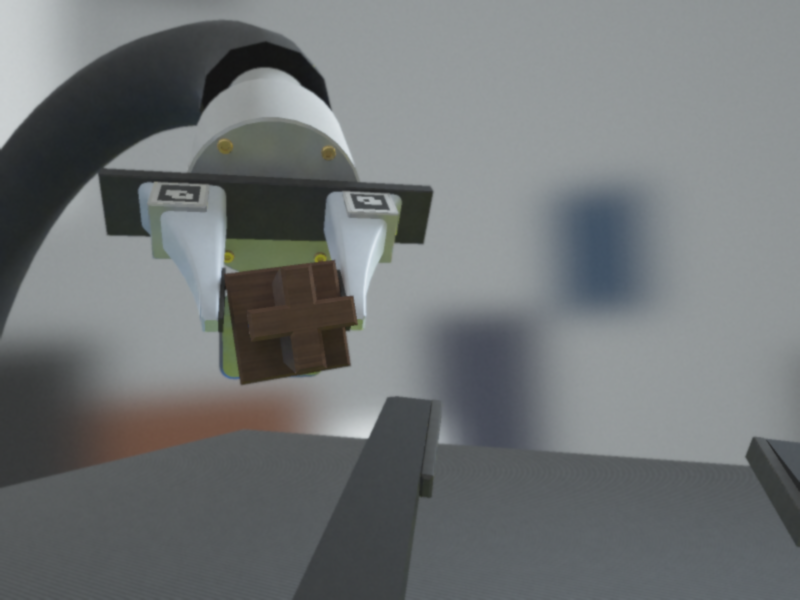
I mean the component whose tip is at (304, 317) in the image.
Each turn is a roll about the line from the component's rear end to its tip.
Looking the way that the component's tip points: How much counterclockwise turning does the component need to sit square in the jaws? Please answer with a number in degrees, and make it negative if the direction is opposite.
8
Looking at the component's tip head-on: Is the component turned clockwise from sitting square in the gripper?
No
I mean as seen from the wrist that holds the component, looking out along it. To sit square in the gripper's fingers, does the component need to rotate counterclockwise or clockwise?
Counterclockwise
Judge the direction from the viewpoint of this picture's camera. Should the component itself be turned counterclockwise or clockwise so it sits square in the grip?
Clockwise
